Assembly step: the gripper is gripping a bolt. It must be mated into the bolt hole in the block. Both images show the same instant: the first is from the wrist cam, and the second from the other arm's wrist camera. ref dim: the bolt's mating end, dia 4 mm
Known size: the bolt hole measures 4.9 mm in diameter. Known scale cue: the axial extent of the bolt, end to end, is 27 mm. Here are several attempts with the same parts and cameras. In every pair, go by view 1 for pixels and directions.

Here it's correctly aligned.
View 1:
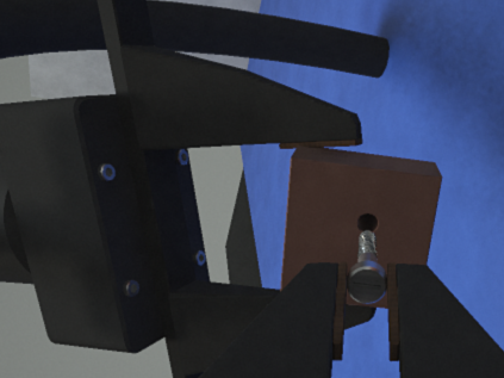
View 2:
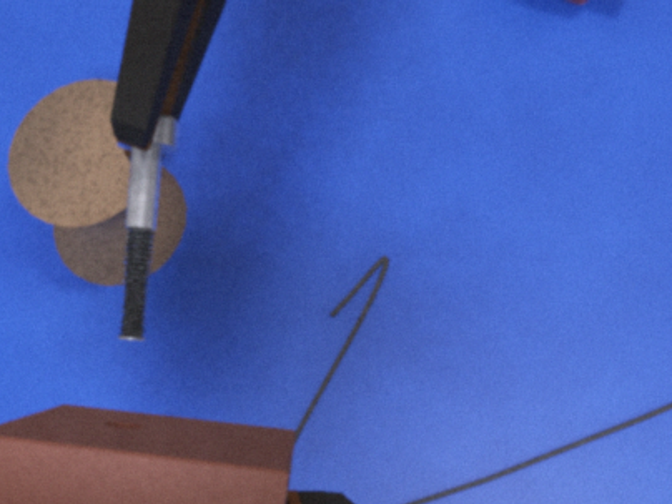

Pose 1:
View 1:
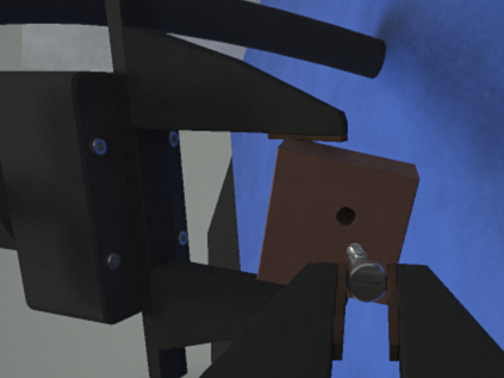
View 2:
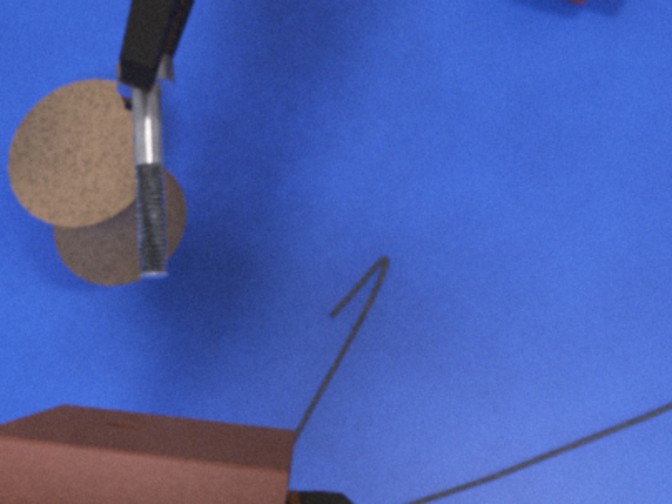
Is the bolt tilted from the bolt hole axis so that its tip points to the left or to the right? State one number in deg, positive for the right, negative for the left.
-6
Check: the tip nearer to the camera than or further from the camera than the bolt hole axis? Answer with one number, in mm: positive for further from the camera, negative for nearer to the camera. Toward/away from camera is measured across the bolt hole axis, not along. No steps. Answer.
2.0
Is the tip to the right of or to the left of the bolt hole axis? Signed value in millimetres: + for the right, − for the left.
3.0
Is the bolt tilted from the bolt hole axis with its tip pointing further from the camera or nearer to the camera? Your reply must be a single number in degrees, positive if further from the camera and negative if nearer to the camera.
8

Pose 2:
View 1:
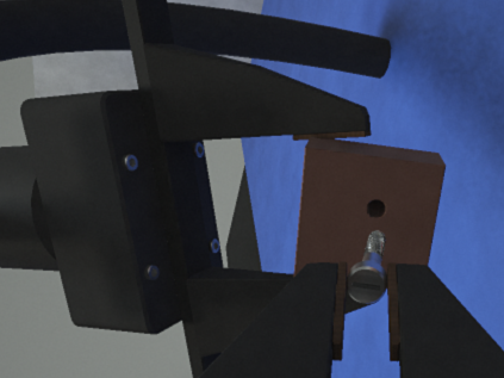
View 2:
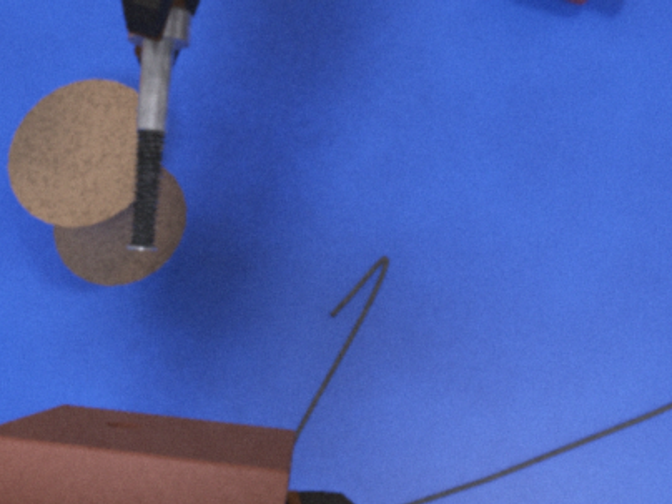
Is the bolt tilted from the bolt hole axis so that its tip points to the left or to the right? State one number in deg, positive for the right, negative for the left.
5
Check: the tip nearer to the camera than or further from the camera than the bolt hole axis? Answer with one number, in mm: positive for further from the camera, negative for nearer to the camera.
0.4
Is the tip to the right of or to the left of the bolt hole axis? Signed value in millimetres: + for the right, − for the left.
0.0
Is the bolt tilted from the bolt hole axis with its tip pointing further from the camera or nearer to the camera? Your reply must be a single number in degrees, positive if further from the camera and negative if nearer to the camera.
0

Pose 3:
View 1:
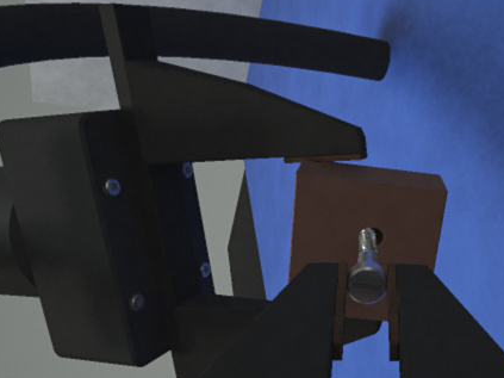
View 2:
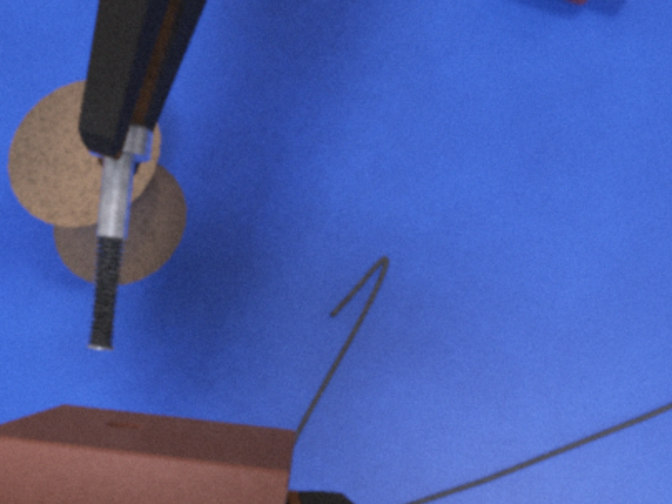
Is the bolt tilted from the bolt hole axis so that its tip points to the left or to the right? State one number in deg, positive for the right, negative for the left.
0
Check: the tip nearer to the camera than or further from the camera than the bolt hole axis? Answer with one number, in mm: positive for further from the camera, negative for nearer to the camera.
-3.8
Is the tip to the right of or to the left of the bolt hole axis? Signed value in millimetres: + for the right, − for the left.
-1.4
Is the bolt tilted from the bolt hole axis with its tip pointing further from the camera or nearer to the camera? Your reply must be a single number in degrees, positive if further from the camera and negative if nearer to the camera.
-2

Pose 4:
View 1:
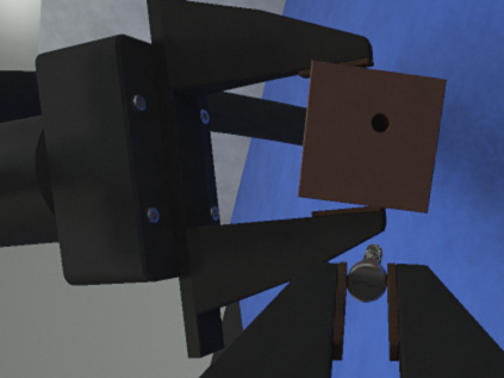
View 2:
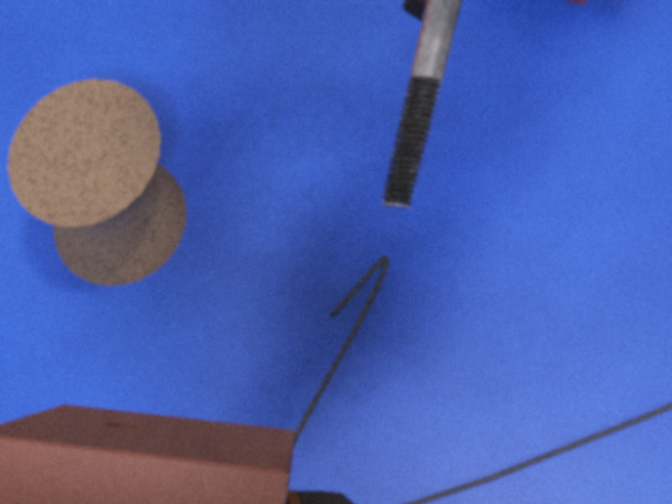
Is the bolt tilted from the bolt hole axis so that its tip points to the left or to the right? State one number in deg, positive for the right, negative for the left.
5
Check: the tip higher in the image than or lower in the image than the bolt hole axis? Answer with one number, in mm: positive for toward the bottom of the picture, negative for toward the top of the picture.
30.8
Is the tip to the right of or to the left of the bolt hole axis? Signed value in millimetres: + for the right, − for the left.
-2.7
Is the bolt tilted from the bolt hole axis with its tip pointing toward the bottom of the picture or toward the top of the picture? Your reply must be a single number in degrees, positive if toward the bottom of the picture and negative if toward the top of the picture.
-4

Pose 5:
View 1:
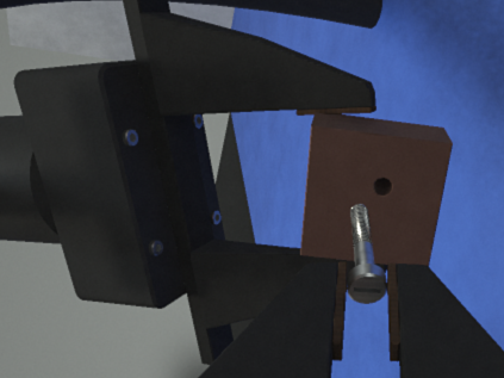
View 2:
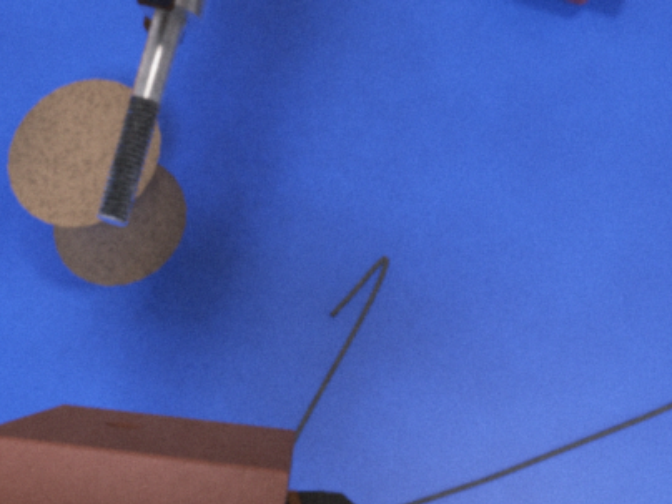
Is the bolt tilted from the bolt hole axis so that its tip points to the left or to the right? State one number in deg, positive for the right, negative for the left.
-2
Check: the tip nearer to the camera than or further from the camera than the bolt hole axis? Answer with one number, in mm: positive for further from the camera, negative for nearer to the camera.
-3.4
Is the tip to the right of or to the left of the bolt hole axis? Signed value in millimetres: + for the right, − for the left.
-6.1
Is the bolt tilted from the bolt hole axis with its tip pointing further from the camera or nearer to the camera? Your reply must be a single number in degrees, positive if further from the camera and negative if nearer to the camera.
-12
